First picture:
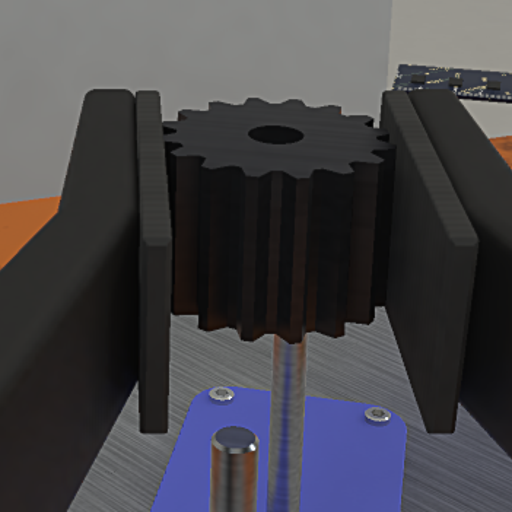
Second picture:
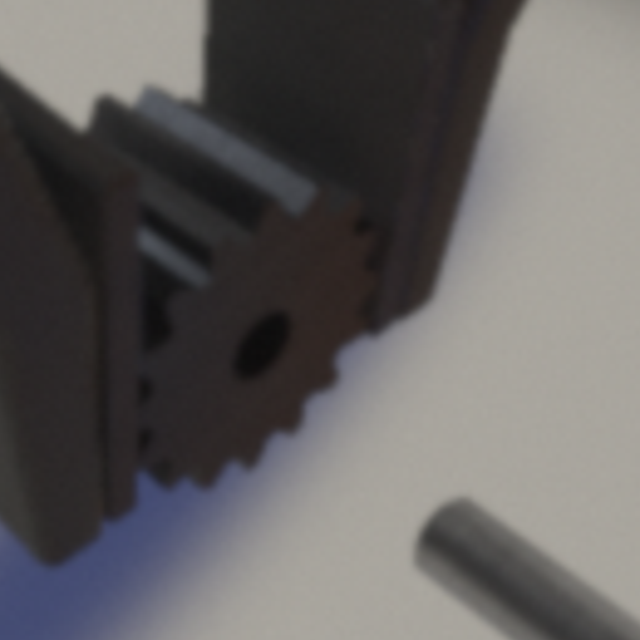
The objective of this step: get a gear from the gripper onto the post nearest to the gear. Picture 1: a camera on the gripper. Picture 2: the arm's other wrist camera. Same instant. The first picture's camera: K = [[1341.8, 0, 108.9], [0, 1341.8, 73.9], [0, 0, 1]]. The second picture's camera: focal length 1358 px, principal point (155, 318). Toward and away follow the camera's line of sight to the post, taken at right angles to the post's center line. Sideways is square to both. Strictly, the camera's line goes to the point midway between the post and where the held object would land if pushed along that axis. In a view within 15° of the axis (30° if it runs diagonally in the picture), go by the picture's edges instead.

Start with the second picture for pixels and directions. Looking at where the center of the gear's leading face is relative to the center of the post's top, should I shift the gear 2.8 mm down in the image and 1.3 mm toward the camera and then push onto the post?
Yes. It's already straight, so go ahead.
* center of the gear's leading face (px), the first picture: (269, 288)
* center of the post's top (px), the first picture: (235, 437)
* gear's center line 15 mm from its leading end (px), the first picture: (275, 149)
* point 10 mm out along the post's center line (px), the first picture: (237, 352)
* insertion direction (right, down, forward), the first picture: [0.00, 0.96, 0.29]
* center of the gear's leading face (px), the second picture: (262, 346)
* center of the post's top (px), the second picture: (437, 529)
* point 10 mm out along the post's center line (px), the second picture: (312, 436)
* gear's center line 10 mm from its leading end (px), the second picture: (163, 275)
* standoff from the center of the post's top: 17.6 mm
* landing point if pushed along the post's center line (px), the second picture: (471, 496)
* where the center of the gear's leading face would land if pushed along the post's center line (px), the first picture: (264, 439)
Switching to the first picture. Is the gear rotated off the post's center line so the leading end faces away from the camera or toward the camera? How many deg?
0°
